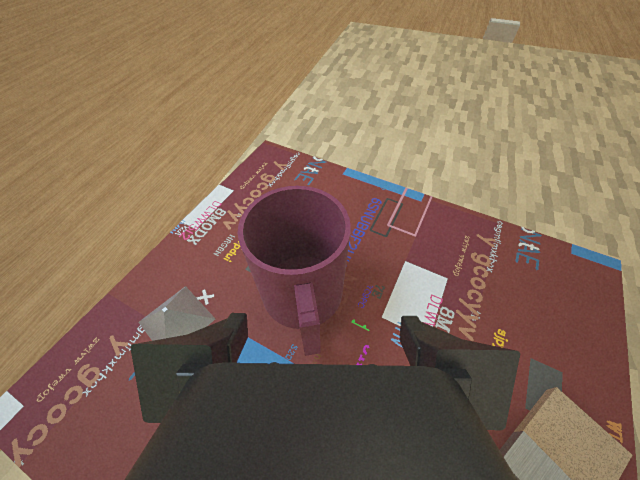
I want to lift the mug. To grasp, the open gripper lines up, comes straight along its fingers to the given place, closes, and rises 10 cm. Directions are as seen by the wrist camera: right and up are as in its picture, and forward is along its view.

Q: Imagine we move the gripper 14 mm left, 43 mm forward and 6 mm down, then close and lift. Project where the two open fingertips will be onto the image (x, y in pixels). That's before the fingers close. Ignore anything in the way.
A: (242, 316) and (360, 317)

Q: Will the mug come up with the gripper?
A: Yes.
